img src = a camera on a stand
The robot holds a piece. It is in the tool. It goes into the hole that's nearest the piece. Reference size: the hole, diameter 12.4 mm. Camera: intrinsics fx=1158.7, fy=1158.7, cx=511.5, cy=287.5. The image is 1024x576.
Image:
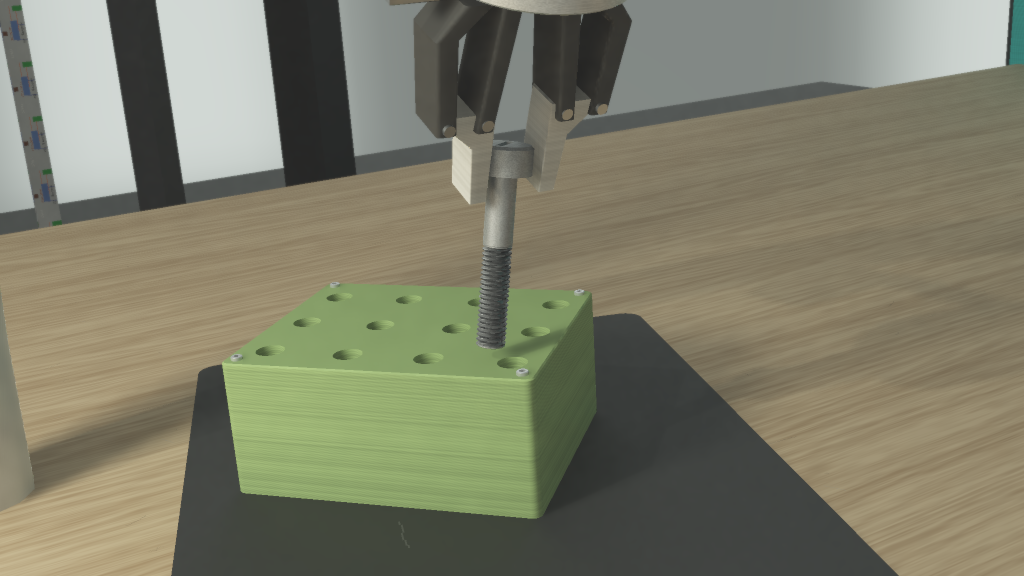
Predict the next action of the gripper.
Tilt the piece's upper end 8° left and 3° towards the camera, pivoting on its lower end. Shift the piece 8 mm right and 5 mm towards the camera. Then guide it straight in.
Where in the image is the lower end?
(490, 345)
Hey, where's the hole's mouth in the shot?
(512, 362)
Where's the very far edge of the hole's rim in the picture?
(512, 356)
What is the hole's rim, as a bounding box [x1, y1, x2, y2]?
[497, 356, 528, 368]
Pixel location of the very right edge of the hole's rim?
(528, 361)
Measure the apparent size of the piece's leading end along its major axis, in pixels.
29 px
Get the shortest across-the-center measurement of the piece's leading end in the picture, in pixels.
8 px
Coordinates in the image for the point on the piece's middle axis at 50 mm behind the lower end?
(499, 221)
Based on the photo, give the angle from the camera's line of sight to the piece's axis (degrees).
73°
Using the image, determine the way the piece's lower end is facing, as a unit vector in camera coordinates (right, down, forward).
[-0.07, 0.97, 0.24]
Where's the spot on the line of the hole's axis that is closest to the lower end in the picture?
(511, 348)
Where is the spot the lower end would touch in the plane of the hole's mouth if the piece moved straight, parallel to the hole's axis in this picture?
(491, 359)
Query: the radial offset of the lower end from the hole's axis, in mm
10 mm
